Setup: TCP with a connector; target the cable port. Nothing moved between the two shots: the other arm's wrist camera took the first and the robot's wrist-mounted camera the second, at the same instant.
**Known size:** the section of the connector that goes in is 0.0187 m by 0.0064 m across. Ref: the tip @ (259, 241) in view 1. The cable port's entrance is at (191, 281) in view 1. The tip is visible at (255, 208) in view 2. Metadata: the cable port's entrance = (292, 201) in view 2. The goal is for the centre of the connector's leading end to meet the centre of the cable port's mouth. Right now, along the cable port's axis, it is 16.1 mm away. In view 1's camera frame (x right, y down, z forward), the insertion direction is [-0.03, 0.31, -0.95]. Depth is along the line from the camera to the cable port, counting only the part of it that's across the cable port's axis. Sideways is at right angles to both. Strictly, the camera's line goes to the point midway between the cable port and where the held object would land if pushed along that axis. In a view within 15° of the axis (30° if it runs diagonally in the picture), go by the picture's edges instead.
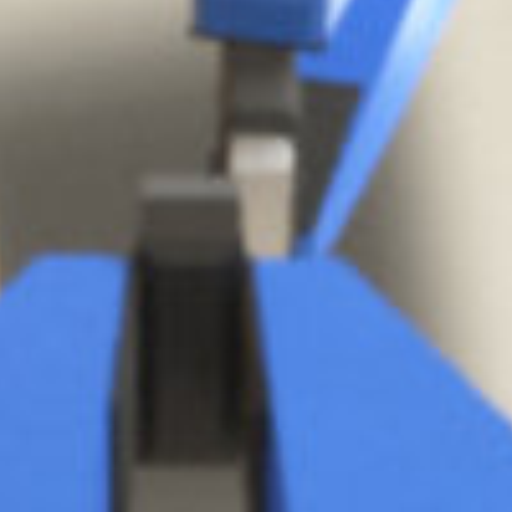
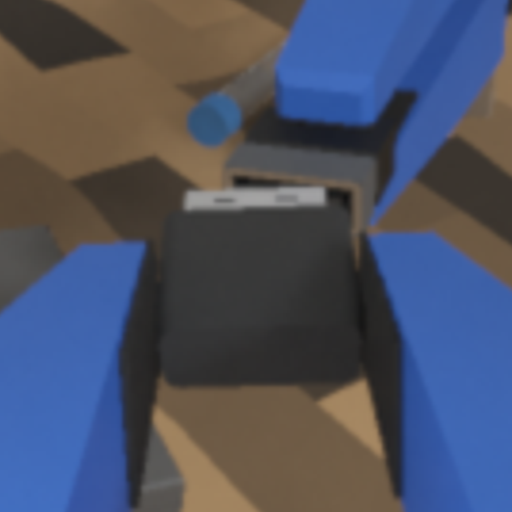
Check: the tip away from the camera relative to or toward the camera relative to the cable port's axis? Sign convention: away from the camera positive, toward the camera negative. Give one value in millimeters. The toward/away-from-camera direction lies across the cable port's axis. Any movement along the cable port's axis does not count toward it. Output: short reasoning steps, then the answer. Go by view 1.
View 1: tip at (259, 241), cable port at (191, 281)
View 2: tip at (255, 208), cable port at (292, 201)
Let g be the gap along the axis, d the offset away from view 1's camera, and s the offset to the right in view 1
s ≈ 7.3 mm
In view 1 it looks 4.6 mm out along the axis: 0.3 g - 0.95 d + 0.07 s = 4.6
In view 2 it looks 3.5 mm out along the axis: 0.55 g + 0.36 d - 0.76 s = 3.5
Solving: g = 16.0 mm, d = 0.7 mm
Answer: 0.7
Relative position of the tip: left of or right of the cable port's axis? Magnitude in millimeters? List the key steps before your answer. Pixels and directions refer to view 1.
Tip at (259, 241), cable port at (191, 281)
Gap along the axis ≈ 16.1 mm
Pushed straight in, it lands at (263, 285)
Its miss has a component of 72.2 px right
Scale that way ≈ 9.88 px/mm
Offset = 72.2 / 9.88 = 7.3 mm
Answer: 7.3 mm right
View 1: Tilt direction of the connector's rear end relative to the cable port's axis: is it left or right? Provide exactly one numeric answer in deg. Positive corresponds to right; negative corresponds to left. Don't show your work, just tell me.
1
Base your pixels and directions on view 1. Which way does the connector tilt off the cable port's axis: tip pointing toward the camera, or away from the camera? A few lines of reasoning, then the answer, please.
Tip at (259, 241)
30 mm back along its center line: (254, 102)
If it were straight, that would be at (252, 177)
The difference has a component of 77.1 px toward the camera
At about 7.8 px/mm, that's 77.1 / 7.8 = 9.9 mm
Its rear end leans asin(9.9 / 30) = 19° that way, so its tip points away from the camera
Answer: Away
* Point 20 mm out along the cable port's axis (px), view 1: (193, 229)
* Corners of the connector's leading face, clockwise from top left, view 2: (186, 190), (323, 185), (323, 226), (189, 231)
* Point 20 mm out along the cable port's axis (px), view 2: (250, 268)
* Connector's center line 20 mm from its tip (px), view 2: (258, 286)
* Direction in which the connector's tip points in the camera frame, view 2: [-0.01, -0.52, 0.85]
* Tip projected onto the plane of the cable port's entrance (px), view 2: (289, 157)
